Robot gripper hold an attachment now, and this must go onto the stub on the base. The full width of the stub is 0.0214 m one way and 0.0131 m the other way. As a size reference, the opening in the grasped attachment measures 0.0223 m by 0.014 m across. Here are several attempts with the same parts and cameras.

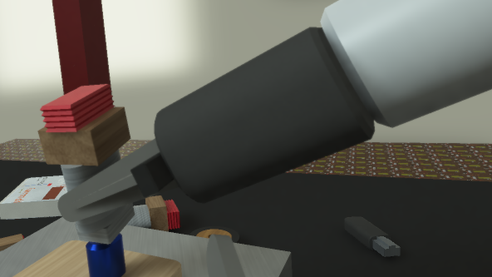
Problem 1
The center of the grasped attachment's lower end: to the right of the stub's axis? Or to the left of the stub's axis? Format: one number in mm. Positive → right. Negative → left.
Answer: 2.5
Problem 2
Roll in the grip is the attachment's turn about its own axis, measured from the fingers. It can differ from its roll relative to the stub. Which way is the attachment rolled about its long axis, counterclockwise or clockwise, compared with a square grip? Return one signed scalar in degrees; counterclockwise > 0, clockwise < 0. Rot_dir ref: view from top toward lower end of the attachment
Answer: 0
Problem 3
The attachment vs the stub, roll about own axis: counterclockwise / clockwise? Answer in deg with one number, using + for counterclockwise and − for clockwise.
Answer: 4
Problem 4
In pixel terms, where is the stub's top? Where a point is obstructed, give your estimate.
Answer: (103,236)

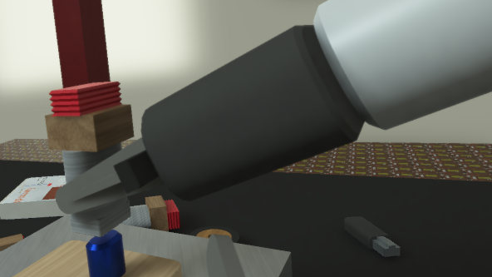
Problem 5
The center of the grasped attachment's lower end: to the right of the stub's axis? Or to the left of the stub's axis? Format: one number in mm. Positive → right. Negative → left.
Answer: 0.0
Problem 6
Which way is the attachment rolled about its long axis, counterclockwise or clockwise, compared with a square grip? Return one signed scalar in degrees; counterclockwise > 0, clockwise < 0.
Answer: 0
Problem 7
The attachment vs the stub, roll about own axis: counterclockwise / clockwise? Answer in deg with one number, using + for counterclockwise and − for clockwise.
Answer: 0
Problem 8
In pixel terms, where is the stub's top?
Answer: (103,236)

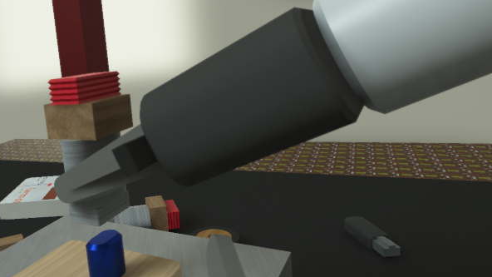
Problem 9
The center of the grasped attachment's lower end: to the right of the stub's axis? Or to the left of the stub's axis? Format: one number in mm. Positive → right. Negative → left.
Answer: 0.0
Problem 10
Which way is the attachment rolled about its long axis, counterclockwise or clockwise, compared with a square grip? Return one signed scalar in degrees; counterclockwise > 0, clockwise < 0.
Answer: 0
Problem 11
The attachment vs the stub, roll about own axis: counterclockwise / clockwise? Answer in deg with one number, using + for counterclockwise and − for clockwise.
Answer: 0
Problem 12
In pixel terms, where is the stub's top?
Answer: (103,236)

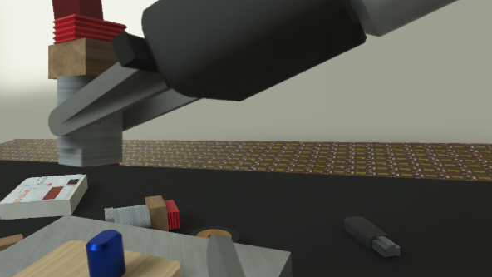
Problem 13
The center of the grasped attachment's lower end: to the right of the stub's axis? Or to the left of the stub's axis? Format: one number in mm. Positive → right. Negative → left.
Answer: -1.9
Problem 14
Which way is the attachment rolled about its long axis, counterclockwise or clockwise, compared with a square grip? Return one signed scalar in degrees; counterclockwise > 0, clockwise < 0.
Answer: -12
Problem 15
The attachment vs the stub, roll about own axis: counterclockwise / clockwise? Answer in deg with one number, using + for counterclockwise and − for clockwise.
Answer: -12
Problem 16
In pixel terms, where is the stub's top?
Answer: (103,236)

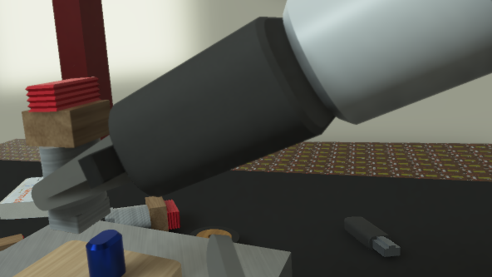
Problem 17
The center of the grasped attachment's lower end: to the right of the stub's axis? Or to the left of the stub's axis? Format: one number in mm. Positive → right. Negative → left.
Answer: -9.9
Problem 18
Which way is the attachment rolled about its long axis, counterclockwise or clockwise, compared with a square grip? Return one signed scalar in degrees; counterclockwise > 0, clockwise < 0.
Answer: 2
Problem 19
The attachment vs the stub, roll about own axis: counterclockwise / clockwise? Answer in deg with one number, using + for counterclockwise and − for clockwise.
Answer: 2
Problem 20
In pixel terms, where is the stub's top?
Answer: (103,236)

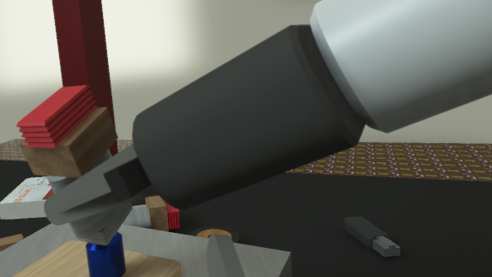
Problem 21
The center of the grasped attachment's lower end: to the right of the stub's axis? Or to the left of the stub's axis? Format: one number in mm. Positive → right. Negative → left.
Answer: 1.8
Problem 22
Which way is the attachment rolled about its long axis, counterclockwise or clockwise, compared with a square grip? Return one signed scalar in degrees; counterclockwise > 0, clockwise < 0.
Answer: 0
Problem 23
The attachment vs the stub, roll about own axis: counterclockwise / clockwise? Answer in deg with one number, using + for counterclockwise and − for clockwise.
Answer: 0
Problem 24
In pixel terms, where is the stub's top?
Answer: (103,236)

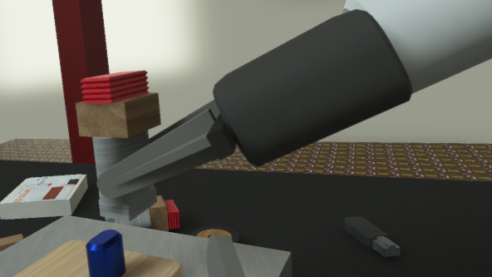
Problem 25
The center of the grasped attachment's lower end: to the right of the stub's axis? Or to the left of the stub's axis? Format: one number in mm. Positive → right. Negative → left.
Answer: 14.2
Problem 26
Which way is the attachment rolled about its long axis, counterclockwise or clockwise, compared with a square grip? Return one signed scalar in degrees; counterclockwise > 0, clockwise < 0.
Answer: -16
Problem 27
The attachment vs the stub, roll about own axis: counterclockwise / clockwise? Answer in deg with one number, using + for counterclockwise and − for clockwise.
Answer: -1
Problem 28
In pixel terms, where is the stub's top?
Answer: (103,236)

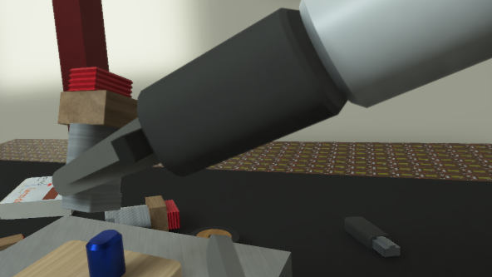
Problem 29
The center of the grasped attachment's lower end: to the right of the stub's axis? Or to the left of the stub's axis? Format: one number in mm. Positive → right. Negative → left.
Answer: -4.3
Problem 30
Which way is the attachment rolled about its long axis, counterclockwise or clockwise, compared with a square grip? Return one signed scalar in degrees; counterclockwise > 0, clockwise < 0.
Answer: 0
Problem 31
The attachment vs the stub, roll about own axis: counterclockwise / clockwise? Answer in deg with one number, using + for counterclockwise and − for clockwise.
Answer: 0
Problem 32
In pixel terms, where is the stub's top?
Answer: (103,236)
